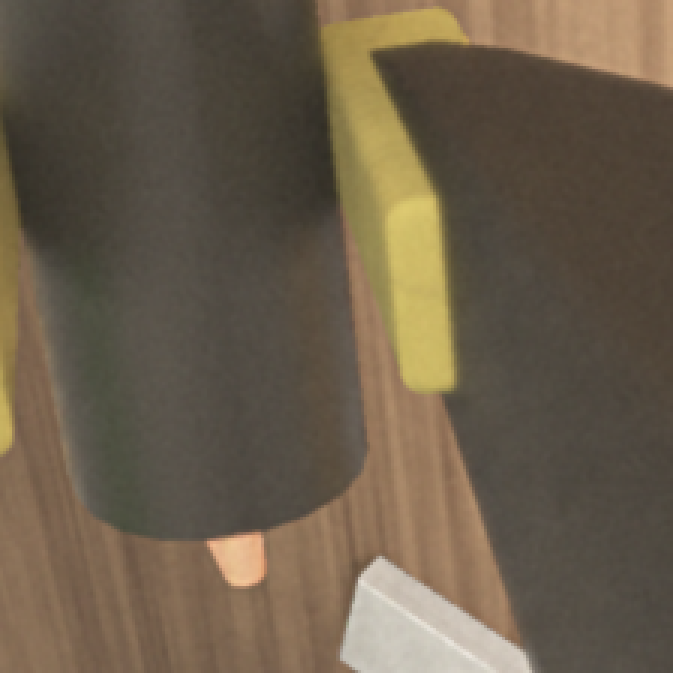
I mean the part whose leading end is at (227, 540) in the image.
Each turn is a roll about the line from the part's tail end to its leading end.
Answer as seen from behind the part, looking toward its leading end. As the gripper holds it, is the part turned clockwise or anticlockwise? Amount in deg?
Anticlockwise, 11 degrees
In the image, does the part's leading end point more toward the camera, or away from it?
Away
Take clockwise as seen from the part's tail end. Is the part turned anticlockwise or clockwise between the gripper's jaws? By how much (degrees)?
Anticlockwise, 11 degrees
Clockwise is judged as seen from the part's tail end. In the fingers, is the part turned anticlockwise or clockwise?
Anticlockwise
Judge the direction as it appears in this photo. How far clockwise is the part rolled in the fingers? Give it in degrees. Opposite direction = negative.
-11
